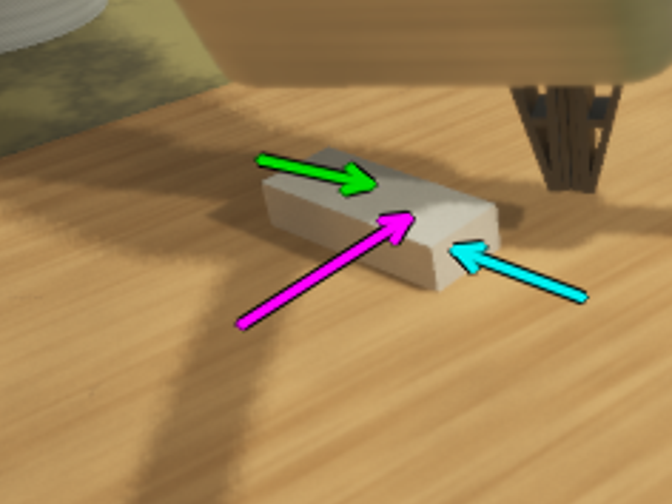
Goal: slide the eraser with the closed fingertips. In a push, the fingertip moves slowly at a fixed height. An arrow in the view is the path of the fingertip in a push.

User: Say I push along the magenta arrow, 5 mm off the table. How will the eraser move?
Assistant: It slides, and turns counterclockwise by about 30° (seen from above).
